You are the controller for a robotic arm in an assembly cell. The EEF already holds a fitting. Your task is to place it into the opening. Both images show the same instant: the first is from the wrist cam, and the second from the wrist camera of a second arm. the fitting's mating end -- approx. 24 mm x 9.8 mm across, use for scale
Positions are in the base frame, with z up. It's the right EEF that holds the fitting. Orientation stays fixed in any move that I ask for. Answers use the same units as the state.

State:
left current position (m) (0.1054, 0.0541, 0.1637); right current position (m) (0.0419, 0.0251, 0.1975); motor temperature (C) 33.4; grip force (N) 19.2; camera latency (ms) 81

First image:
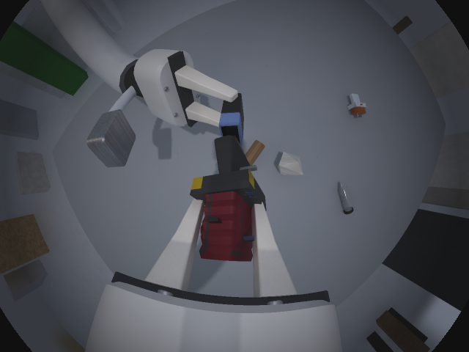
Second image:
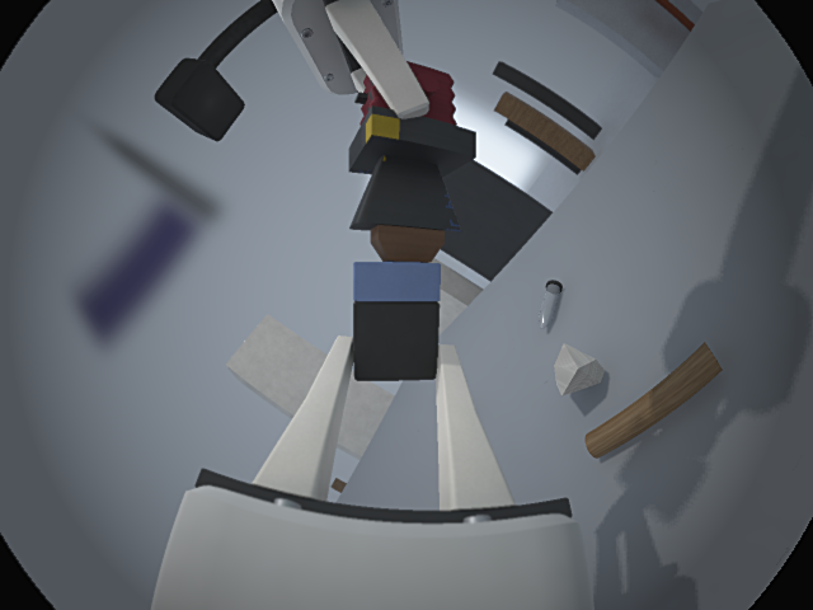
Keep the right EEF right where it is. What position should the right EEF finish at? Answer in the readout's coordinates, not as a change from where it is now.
(0.0419, 0.0251, 0.1975)
